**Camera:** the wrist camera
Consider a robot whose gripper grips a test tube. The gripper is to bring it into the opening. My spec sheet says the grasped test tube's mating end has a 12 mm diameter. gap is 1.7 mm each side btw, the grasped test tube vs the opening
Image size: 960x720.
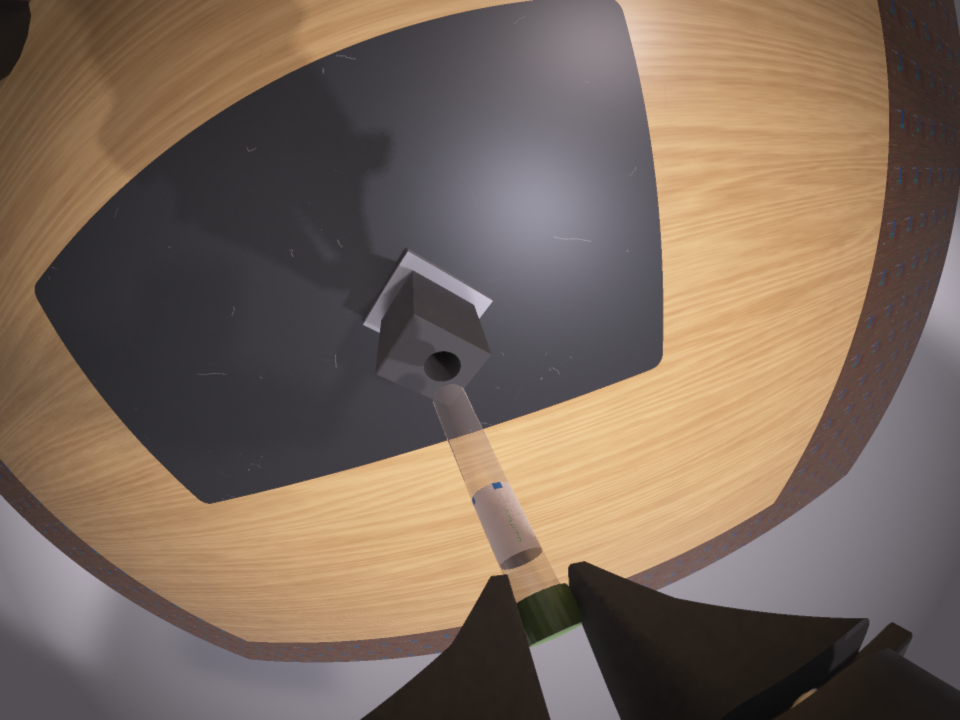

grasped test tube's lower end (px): [448, 395]
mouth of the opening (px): [442, 366]
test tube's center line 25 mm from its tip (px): [470, 447]
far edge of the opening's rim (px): [444, 381]
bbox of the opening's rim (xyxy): [423, 351, 460, 381]
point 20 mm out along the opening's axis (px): [447, 397]
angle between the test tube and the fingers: 43.2°
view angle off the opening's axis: 35.5°
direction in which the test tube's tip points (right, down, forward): [-0.34, -0.60, 0.73]
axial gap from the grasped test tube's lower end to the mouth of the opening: 22.8 mm
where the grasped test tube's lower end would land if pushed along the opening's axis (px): [442, 359]
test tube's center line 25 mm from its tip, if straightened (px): [456, 446]
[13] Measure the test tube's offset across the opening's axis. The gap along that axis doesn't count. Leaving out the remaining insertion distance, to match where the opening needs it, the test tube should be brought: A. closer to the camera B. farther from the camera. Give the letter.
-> B
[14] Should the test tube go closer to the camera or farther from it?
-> Farther
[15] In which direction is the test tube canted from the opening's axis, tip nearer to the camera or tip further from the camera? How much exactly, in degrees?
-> nearer, 5.2°
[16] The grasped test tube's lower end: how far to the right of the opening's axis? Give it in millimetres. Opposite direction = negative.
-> +0.5
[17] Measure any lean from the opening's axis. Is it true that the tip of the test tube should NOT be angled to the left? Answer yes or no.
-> yes
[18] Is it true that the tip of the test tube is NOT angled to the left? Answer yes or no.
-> no
